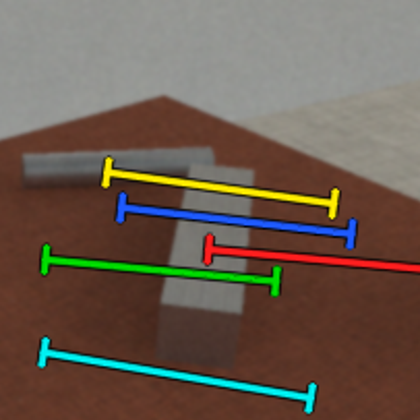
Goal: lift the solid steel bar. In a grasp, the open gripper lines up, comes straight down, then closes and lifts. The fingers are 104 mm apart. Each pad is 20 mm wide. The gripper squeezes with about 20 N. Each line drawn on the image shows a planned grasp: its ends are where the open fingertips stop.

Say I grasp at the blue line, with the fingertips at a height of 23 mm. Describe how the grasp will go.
It's held firmly, and lifts cleanly.
